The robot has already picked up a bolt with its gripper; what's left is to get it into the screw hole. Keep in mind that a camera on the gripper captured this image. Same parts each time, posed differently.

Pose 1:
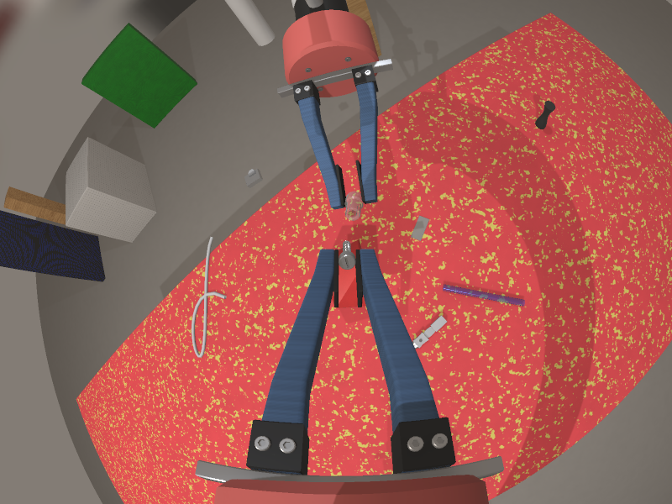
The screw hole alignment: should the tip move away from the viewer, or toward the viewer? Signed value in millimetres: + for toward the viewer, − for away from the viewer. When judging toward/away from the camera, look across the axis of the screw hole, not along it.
3
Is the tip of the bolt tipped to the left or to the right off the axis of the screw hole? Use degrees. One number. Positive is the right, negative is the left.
-5
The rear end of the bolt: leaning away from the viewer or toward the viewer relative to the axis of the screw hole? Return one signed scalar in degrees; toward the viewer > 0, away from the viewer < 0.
10
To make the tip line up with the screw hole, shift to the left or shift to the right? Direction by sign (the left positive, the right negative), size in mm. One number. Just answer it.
-1

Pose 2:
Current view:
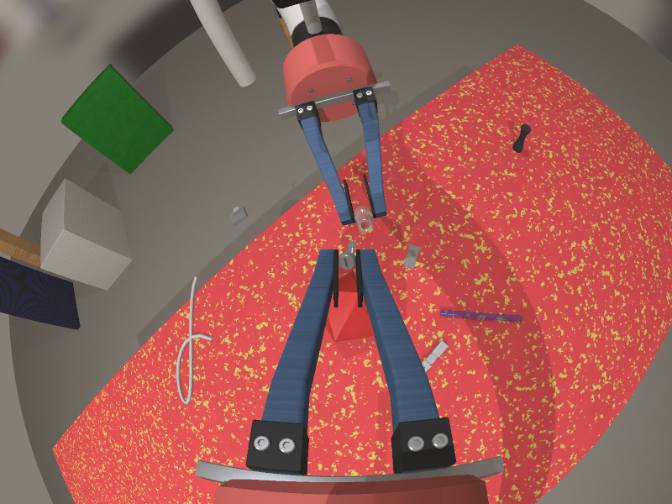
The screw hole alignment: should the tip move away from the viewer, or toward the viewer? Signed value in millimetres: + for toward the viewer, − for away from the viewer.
1
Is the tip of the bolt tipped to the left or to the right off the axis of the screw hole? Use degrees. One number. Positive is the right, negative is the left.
10
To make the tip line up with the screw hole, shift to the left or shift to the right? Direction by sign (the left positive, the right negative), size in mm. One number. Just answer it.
-10
